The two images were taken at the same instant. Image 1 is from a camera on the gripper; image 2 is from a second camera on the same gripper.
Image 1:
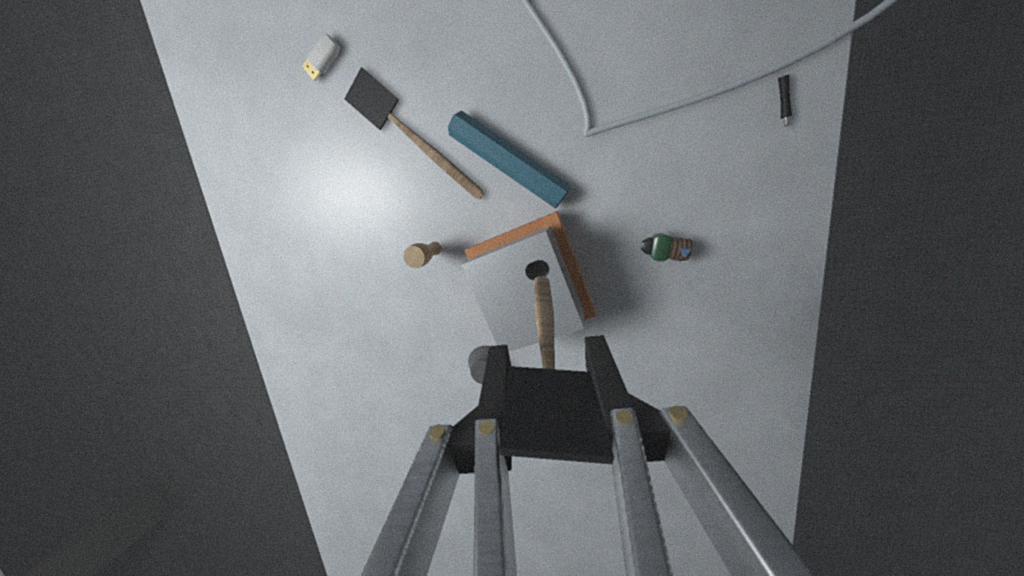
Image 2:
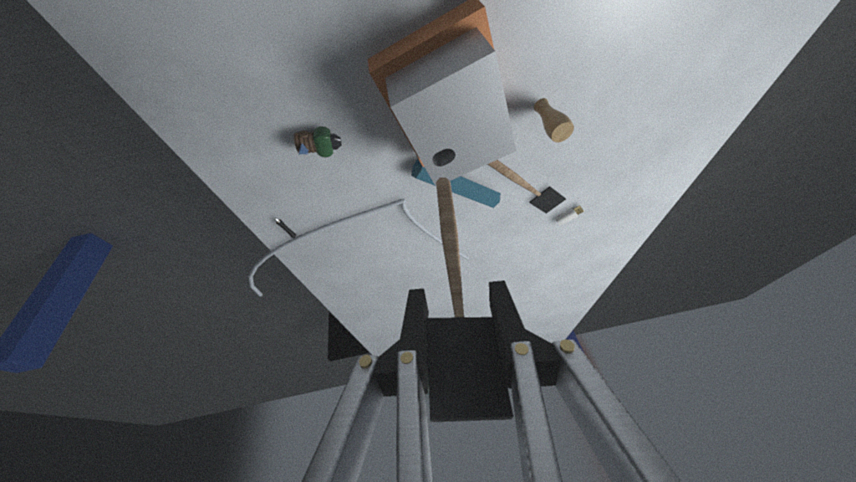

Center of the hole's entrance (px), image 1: (537, 270)
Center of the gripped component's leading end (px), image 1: (541, 279)
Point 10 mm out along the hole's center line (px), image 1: (535, 273)
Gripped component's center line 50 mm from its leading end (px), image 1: (544, 311)
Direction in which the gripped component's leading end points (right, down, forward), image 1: [0.06, -0.35, 0.93]
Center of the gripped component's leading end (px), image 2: (442, 179)
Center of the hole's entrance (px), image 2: (443, 157)
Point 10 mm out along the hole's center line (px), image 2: (446, 166)
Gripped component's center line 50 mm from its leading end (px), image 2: (449, 232)
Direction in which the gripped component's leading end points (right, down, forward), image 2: [-0.04, -0.75, 0.67]
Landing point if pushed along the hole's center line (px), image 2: (436, 158)
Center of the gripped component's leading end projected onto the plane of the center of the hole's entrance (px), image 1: (545, 271)
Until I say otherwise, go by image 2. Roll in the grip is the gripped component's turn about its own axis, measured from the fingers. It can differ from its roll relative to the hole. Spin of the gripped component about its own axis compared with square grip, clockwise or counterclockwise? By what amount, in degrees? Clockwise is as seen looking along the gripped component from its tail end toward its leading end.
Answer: Clockwise, 10°
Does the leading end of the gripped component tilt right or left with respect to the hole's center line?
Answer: Right
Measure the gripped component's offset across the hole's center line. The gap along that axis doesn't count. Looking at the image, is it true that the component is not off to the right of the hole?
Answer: Yes
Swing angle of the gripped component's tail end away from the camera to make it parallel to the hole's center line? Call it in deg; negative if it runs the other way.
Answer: 7
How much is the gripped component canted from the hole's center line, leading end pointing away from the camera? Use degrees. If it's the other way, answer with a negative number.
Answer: 7
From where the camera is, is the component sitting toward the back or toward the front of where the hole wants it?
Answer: front
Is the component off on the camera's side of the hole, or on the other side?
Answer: the camera's side
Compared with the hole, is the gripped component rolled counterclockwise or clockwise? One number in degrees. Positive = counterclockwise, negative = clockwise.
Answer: -26
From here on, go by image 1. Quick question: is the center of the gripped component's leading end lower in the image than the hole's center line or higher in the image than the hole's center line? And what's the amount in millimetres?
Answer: Lower, 0.3 mm
